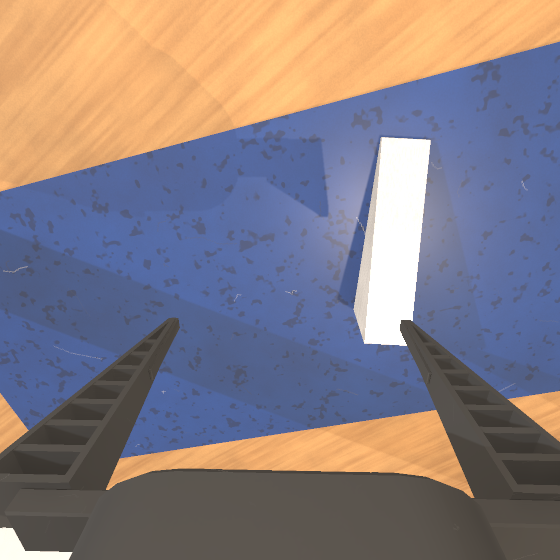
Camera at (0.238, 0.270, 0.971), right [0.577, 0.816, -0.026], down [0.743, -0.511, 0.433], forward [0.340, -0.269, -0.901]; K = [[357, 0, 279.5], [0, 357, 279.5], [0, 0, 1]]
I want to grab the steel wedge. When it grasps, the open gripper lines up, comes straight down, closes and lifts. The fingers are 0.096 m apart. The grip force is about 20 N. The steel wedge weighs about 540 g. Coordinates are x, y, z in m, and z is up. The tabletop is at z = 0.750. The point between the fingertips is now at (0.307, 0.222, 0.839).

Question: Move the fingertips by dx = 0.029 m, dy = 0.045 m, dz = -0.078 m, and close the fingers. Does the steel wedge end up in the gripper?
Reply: Yes.

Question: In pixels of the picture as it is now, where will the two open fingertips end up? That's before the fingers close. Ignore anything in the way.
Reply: (298, 252) and (452, 253)

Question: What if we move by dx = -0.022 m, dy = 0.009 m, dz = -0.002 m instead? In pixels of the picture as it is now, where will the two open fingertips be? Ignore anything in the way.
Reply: (161, 272) and (394, 274)

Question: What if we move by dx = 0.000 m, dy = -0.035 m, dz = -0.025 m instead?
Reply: (143, 328) and (326, 330)
